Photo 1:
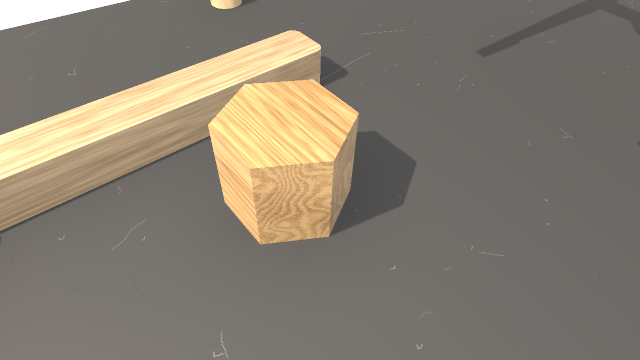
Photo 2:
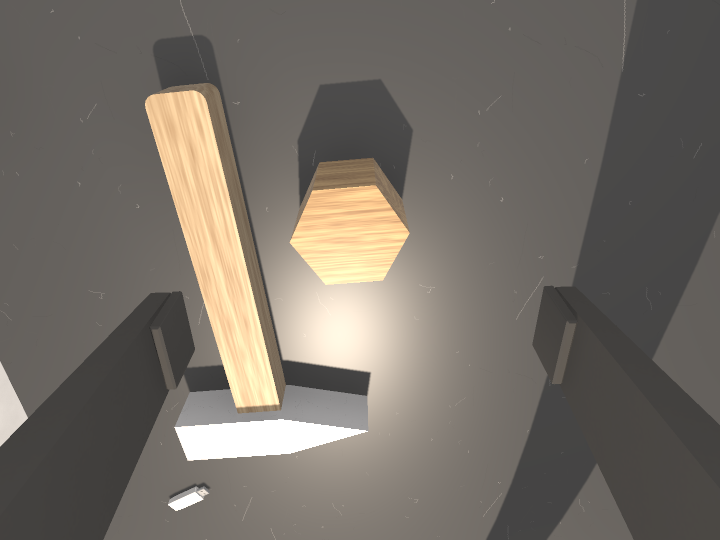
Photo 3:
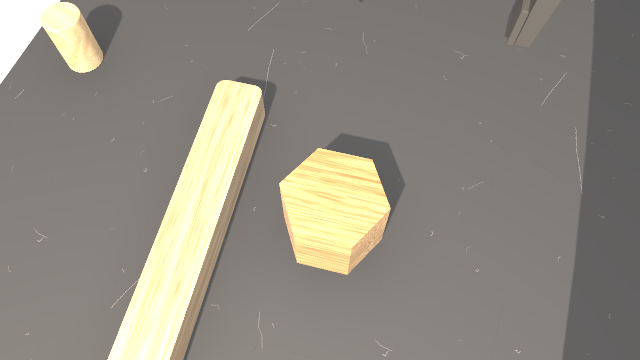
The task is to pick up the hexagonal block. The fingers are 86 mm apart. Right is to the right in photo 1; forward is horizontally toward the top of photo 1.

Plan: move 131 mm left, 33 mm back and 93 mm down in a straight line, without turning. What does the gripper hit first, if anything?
Nothing
